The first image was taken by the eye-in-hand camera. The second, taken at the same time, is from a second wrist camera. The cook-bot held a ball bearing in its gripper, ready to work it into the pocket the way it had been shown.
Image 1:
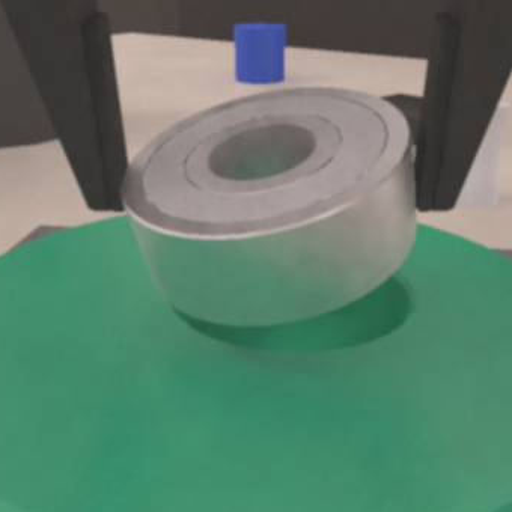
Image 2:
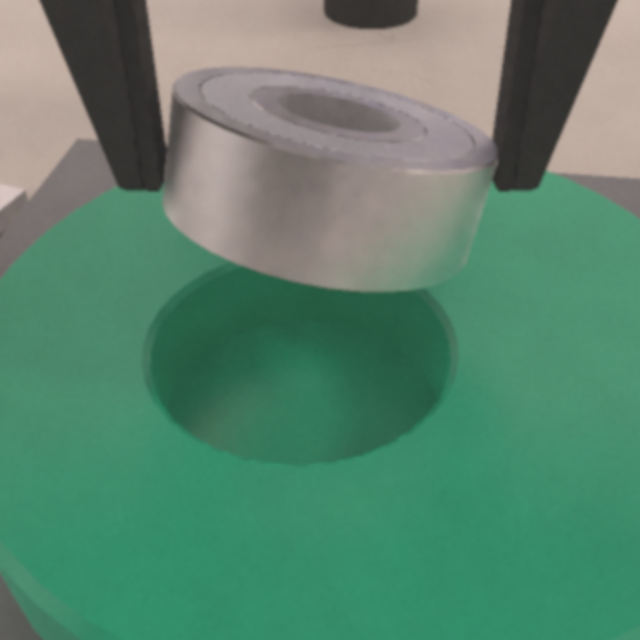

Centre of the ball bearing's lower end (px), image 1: (280, 236)
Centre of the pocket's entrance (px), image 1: (292, 289)
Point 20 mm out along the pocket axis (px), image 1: (295, 151)
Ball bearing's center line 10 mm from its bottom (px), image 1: (264, 165)
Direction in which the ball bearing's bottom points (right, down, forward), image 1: [0.19, 0.70, 0.68]
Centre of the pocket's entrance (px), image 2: (300, 341)
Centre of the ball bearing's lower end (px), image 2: (318, 218)
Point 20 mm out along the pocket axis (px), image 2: (295, 188)
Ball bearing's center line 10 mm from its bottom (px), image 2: (335, 130)
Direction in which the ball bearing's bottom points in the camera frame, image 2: [-0.19, 0.84, 0.51]
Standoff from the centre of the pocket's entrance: 11.3 mm
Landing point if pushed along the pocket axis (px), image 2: (319, 297)
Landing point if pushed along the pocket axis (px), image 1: (279, 315)
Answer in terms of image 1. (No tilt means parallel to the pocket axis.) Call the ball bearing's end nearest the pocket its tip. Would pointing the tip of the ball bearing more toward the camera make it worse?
No
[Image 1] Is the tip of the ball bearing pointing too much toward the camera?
No
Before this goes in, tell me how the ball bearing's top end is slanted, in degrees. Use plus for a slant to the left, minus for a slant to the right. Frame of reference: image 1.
+11°
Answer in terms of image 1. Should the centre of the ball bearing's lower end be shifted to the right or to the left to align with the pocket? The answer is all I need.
Right
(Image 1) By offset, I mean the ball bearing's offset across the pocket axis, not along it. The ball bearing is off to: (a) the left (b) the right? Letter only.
a
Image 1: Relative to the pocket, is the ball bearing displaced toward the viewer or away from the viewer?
Toward the viewer
